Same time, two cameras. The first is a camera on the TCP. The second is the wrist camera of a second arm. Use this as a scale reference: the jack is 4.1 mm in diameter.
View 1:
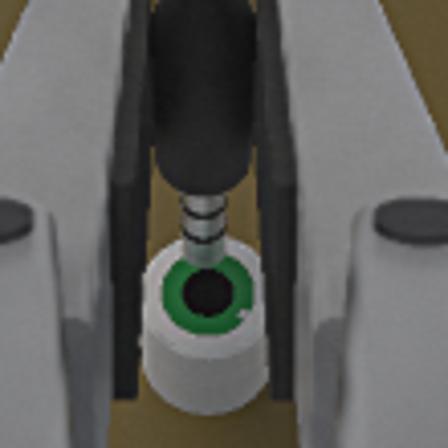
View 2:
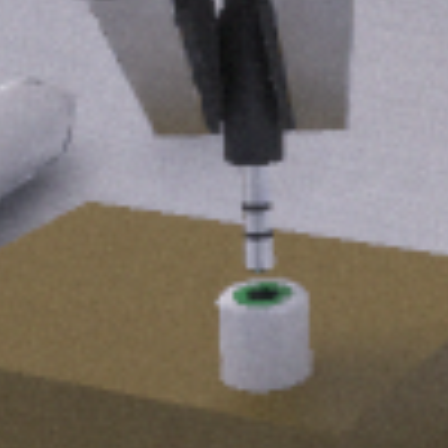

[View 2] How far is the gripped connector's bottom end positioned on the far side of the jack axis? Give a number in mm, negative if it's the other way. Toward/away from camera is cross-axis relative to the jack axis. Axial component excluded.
2.3
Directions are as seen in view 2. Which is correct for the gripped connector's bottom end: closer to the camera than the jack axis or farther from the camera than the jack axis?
Farther
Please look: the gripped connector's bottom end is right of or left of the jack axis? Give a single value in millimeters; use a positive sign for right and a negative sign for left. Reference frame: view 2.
-0.2
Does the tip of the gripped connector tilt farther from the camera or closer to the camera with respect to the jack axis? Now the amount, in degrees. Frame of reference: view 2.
0 deg
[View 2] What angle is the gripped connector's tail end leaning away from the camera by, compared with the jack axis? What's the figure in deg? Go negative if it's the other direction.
0
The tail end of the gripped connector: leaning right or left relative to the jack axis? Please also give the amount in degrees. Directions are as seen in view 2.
0 deg
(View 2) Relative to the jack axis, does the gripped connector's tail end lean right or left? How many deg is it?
0 deg
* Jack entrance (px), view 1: (208, 293)
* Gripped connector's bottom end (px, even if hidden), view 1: (203, 251)
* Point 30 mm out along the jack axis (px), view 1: (208, 75)
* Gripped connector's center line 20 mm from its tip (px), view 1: (203, 108)
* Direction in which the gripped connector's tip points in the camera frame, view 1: [0.00, 0.66, 0.75]
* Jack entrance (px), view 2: (262, 294)
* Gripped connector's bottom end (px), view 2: (260, 268)
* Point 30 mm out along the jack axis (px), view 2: (250, 51)
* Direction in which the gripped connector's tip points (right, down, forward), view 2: [0.02, 0.98, 0.20]
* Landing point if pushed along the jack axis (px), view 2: (261, 287)
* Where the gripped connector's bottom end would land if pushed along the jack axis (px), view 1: (203, 266)
